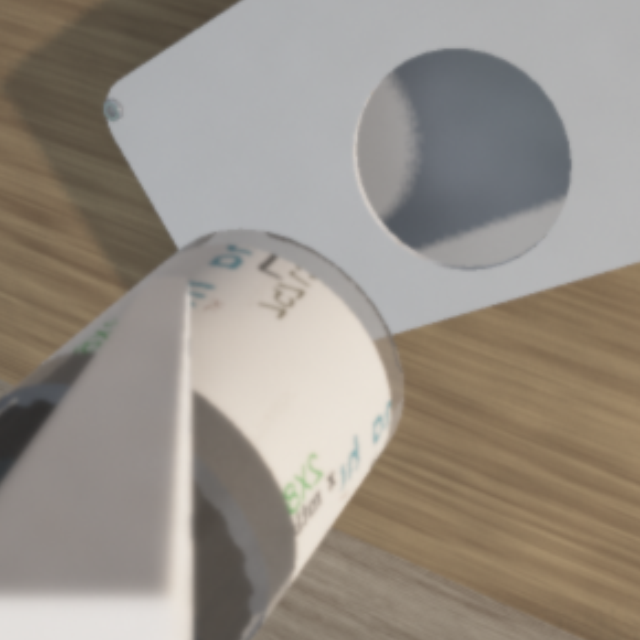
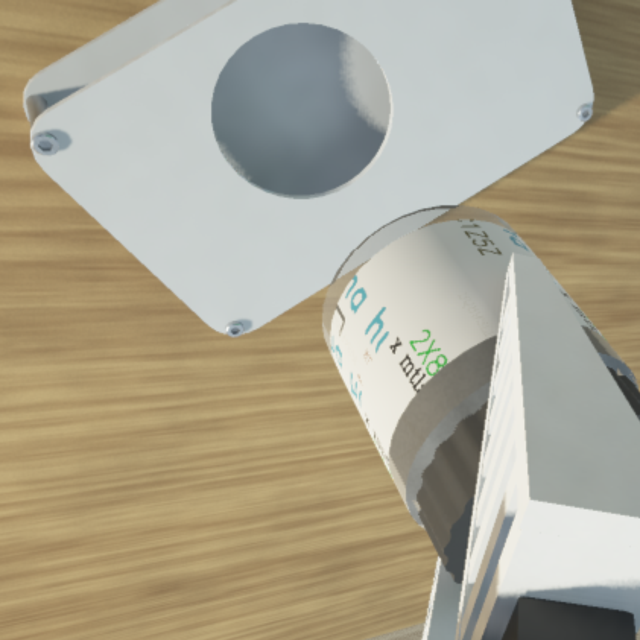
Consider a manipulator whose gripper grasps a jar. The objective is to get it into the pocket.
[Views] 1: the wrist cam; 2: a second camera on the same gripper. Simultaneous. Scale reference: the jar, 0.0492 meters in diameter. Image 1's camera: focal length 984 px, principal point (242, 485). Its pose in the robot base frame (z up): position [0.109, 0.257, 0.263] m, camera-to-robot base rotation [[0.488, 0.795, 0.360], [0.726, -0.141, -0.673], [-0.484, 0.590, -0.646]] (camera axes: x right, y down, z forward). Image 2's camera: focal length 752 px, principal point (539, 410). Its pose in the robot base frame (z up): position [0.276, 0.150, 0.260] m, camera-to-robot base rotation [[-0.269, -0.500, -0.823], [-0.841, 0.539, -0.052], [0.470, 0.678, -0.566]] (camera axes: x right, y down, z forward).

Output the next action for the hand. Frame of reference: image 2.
It's lined up and straight, so slide it straight in.
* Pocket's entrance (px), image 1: (456, 166)
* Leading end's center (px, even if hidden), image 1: (276, 356)
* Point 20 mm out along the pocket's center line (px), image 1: (425, 201)
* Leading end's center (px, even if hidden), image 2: (427, 297)
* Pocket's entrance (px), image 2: (307, 117)
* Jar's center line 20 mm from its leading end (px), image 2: (464, 354)
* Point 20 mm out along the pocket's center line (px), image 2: (328, 151)
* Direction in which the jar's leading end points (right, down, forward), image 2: [-0.47, -0.68, 0.57]
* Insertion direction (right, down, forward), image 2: [-0.47, -0.68, 0.57]
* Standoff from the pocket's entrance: 88.2 mm
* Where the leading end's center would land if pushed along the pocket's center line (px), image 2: (311, 118)
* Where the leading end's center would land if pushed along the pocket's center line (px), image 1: (451, 165)
